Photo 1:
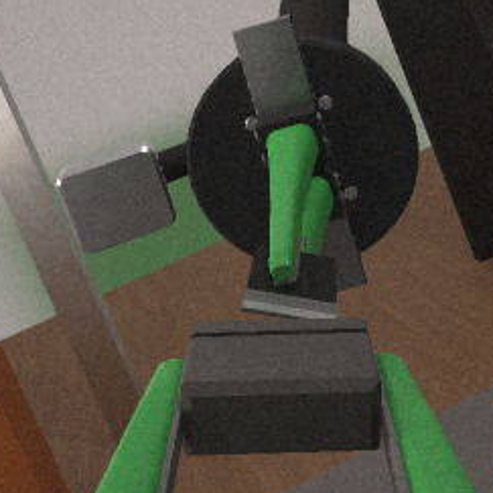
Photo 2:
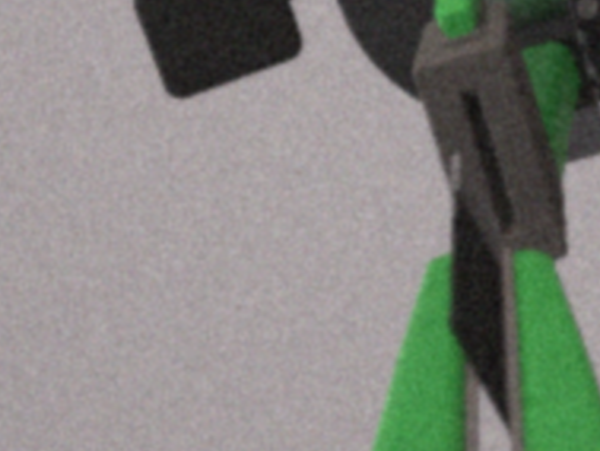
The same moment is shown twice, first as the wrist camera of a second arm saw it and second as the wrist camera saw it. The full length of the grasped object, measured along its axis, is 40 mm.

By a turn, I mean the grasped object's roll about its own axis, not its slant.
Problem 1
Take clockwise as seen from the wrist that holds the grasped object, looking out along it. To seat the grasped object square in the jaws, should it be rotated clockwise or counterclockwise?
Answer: clockwise

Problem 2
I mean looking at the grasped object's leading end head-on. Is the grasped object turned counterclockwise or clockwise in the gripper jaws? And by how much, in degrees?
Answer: 26° clockwise

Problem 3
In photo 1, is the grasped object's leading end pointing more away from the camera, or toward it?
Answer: toward

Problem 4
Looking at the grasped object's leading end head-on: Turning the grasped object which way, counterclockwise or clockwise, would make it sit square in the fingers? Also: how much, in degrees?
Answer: 26° counterclockwise

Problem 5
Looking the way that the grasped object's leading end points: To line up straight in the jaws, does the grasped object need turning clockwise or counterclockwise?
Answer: clockwise
